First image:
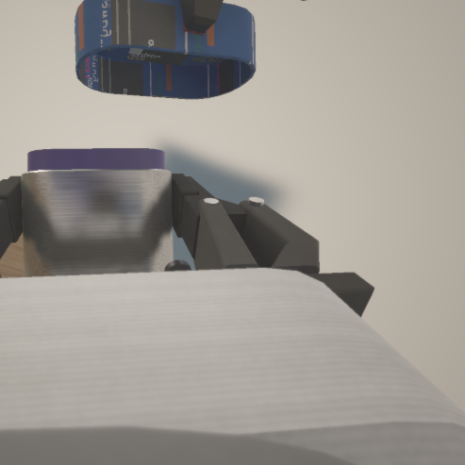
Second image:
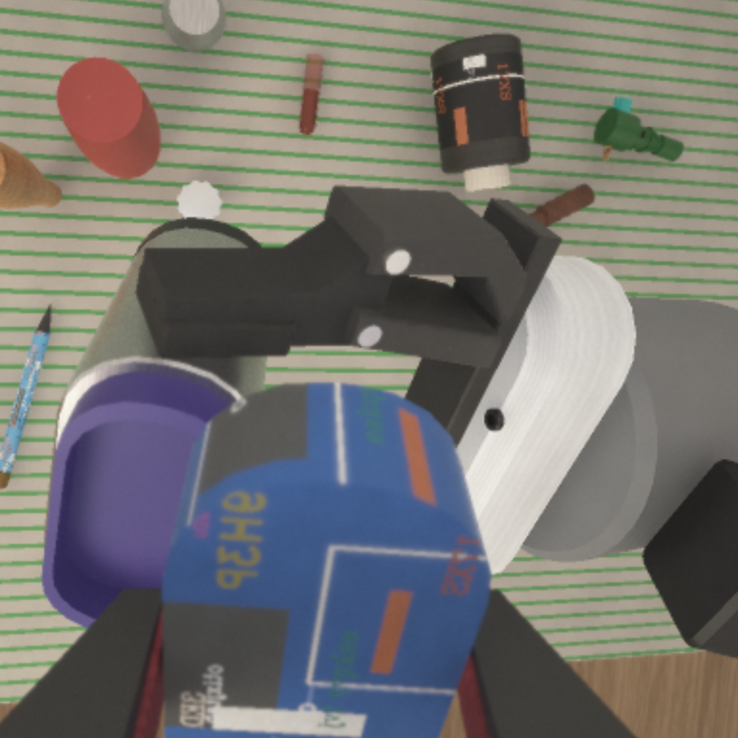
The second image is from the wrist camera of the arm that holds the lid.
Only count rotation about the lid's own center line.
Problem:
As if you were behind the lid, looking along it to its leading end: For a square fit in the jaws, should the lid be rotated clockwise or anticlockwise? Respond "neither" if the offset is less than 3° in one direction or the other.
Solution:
Anticlockwise
